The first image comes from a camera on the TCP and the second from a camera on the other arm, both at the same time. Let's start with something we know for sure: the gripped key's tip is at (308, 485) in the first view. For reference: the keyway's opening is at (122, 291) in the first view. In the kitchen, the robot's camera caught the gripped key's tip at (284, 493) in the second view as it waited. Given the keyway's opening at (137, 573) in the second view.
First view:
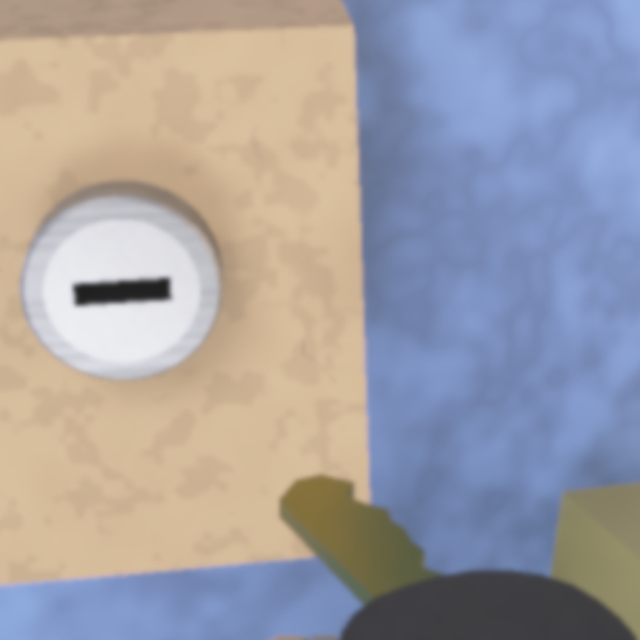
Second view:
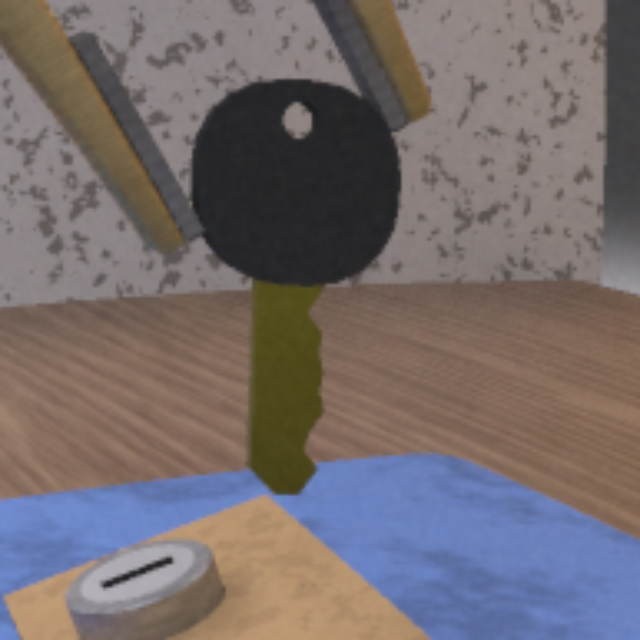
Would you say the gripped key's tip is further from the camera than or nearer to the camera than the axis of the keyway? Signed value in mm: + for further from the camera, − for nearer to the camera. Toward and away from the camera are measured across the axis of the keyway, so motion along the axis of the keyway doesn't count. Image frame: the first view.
16.5

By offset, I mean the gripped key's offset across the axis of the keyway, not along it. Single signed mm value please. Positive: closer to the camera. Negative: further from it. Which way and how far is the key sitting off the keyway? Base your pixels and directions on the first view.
-16.5

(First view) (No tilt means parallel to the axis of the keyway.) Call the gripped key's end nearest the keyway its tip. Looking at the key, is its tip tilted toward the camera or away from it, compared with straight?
away

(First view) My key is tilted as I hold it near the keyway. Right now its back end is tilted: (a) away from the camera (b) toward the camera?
b
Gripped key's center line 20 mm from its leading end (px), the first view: (404, 579)
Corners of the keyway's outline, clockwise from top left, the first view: (71, 282), (170, 276), (172, 300), (73, 307)
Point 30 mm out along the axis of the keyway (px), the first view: (103, 431)
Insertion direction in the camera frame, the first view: [-0.16, -0.33, 0.93]
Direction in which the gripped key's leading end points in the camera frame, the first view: [-0.49, -0.26, 0.83]
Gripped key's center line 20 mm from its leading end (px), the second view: (292, 312)
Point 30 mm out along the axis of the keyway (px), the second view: (53, 345)
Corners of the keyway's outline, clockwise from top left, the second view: (99, 583), (169, 556), (175, 562), (104, 590)
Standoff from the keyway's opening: 9.4 mm
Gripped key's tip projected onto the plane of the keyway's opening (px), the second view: (307, 568)
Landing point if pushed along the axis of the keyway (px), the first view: (302, 440)

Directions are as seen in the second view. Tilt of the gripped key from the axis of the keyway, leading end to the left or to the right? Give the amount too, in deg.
20 degrees left

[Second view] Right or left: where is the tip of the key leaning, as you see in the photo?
left
